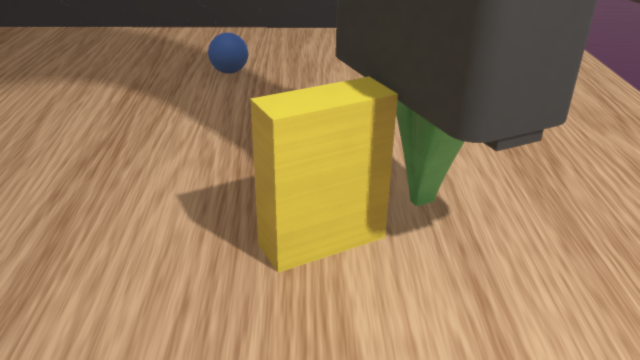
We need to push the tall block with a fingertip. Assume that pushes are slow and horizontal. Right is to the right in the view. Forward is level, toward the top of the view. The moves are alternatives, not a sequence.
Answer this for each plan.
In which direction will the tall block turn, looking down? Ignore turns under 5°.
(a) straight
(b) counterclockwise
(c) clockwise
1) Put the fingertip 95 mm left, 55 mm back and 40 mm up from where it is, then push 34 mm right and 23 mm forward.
a
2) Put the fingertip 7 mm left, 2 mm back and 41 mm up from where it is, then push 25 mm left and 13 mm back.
a
